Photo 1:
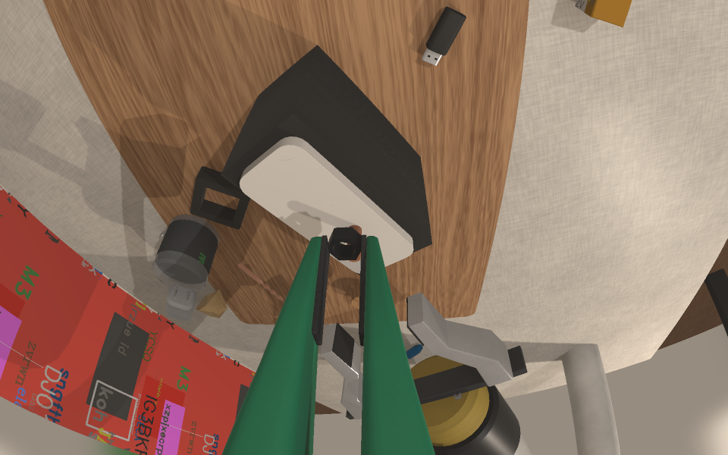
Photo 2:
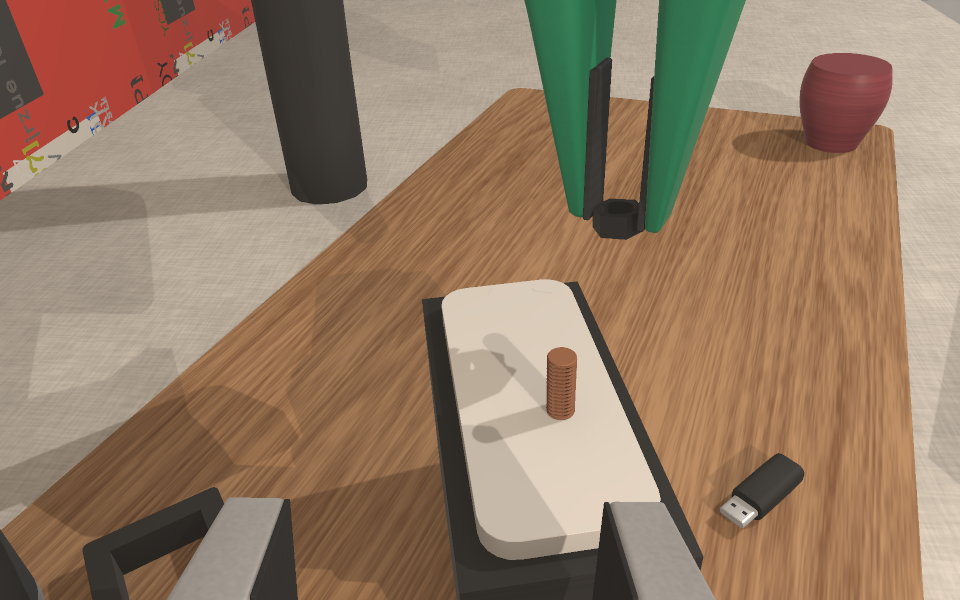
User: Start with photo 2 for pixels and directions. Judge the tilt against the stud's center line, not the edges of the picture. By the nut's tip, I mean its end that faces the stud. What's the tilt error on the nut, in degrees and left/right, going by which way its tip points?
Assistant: 4° right

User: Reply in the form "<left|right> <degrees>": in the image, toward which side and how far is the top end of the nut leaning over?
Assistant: left 4

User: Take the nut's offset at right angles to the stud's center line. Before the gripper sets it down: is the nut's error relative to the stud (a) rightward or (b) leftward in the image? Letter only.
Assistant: a

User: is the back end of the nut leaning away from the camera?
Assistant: yes

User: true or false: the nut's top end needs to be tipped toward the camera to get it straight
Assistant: true

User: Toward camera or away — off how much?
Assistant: 27 mm away from the camera.

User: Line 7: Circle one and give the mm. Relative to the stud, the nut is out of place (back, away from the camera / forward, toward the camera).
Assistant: Back, away from the camera, 27 mm
